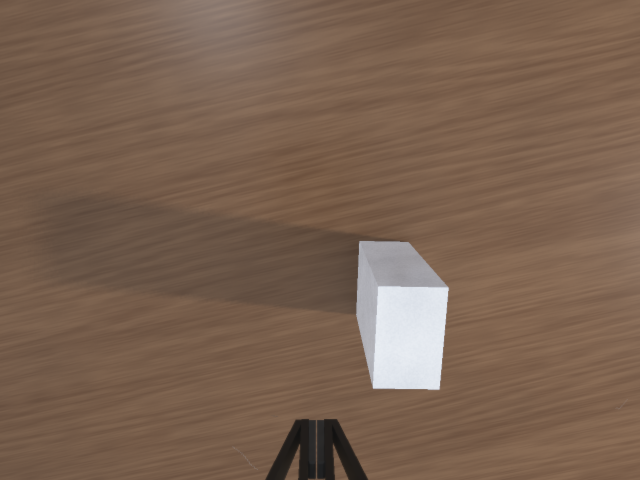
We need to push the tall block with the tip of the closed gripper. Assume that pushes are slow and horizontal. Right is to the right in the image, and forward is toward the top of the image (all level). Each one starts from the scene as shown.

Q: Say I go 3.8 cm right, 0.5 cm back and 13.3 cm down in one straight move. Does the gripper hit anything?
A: Yes

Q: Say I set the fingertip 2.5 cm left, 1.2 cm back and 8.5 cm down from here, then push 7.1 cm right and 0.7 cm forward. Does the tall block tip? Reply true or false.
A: true

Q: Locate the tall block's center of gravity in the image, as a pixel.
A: [393, 303]
